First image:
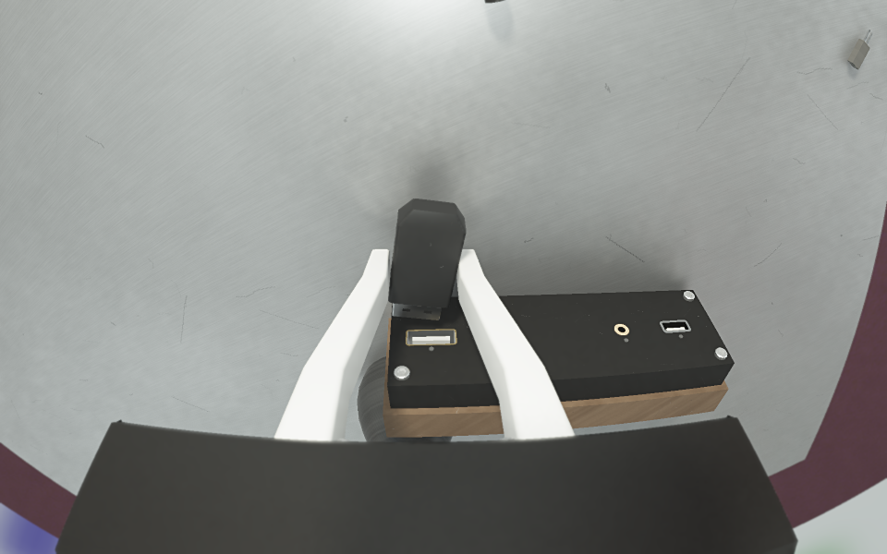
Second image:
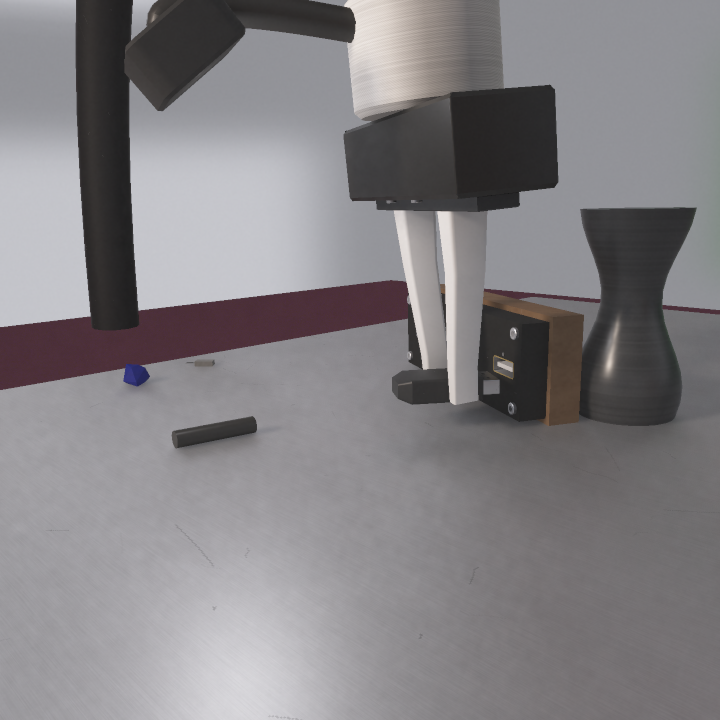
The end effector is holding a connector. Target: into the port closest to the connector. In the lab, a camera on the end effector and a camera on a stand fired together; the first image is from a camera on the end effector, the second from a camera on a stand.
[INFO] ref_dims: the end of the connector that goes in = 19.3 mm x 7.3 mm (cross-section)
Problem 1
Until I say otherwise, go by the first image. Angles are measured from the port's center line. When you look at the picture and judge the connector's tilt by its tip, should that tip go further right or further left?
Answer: The tip should go further right.
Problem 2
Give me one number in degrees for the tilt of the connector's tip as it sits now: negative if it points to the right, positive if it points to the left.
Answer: +9°
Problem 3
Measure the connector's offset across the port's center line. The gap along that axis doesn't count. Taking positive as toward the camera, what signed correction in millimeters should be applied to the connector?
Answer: +6 mm
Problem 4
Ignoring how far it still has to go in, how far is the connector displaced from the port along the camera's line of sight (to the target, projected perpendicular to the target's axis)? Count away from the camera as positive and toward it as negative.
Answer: +6 mm
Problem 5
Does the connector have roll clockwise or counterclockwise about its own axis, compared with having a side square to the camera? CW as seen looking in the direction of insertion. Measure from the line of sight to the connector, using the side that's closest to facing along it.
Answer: Counterclockwise
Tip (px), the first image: [415, 312]
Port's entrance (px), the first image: [431, 337]
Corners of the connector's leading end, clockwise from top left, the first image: [392, 304], [439, 308], [439, 320], [391, 316]
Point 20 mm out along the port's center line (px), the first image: [430, 301]
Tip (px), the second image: [493, 382]
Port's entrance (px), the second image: [503, 366]
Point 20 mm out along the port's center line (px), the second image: [468, 370]
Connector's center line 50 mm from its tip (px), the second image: [396, 387]
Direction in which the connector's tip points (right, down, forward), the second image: [0.99, -0.05, 0.14]
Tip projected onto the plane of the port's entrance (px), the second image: [508, 380]
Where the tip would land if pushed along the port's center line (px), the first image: [416, 327]
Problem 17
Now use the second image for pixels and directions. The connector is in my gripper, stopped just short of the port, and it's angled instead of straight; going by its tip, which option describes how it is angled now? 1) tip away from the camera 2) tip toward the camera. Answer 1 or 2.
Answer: 2
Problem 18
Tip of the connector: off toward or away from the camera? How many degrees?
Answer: Toward, 9°
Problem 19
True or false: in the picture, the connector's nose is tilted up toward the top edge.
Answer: False
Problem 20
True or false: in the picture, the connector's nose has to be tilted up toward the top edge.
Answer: True
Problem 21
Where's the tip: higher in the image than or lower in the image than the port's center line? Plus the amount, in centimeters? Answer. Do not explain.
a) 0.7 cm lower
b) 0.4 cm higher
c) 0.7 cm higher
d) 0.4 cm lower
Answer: a
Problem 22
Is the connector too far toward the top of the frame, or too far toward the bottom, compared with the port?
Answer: Too far toward the bottom
